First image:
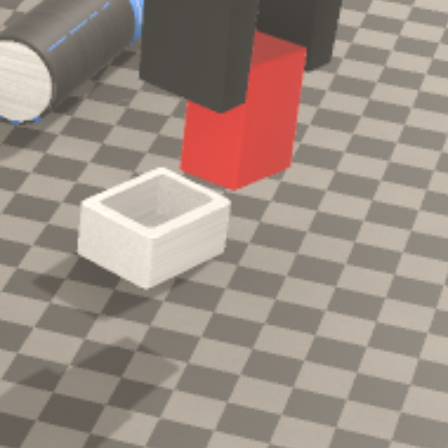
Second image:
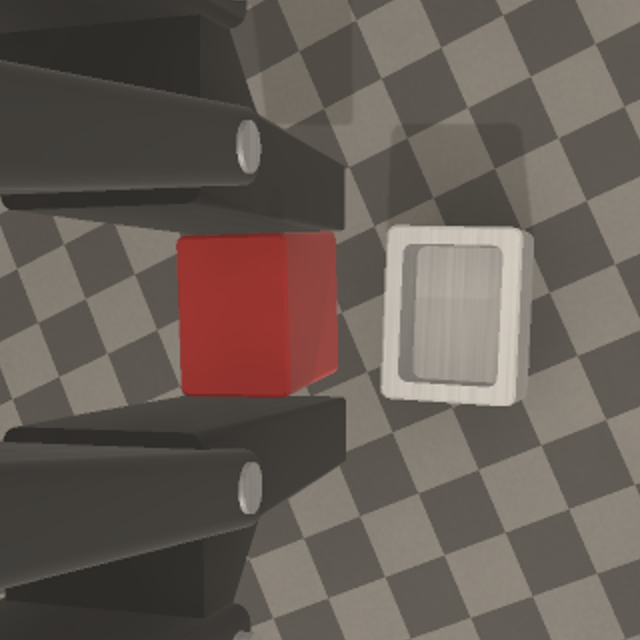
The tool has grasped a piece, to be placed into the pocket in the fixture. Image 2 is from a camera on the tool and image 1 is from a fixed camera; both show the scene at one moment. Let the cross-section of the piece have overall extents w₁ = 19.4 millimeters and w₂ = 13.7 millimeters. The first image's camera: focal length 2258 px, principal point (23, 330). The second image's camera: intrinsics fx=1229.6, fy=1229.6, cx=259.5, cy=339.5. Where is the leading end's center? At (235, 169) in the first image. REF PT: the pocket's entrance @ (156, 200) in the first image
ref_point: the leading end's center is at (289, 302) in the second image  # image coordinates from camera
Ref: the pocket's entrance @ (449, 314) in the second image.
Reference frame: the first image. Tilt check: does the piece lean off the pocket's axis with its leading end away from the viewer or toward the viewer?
Toward
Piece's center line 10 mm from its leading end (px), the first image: (241, 121)
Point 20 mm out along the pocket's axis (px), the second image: (417, 316)
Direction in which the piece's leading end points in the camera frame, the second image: [0.30, -0.10, 0.95]
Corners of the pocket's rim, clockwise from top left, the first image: (97, 201), (162, 173), (215, 199), (150, 229)

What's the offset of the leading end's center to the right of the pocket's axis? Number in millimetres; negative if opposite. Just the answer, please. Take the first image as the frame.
15

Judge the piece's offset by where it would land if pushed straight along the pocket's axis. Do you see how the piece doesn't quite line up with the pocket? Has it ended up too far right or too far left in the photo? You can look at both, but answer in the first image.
It's ended up too far right.
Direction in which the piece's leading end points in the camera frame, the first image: [-0.07, 0.89, 0.44]
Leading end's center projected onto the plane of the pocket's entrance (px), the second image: (322, 302)
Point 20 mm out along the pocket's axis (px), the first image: (167, 111)
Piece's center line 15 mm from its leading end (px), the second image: (256, 310)
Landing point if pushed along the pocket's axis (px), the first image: (225, 238)

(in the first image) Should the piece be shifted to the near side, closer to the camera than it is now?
No

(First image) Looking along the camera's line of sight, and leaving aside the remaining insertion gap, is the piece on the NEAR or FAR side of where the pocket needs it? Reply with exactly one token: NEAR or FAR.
NEAR

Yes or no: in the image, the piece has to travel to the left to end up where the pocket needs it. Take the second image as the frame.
No

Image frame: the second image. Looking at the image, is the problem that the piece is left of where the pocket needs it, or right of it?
It's left of it.
